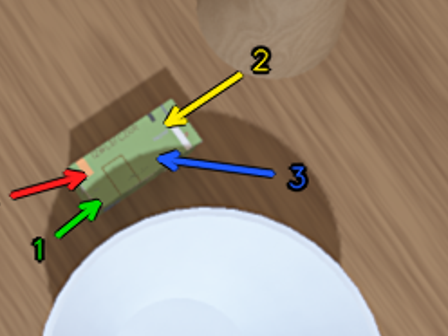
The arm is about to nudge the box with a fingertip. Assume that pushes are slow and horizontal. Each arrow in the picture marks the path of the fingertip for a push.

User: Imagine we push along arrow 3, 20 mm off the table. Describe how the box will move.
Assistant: It slides, and turns counterclockwise by about 10° (seen from above).
